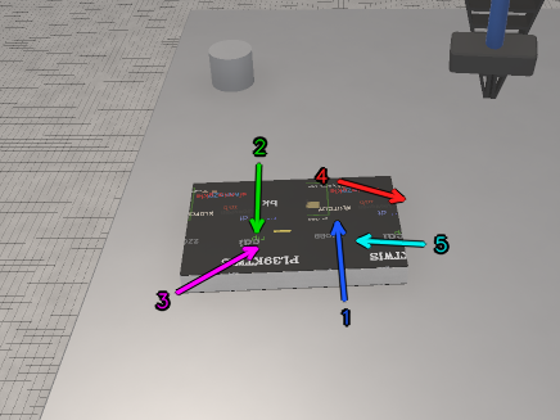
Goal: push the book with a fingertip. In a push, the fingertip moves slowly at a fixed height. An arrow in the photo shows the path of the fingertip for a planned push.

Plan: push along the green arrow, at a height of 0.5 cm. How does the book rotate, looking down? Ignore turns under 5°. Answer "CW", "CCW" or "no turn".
CCW
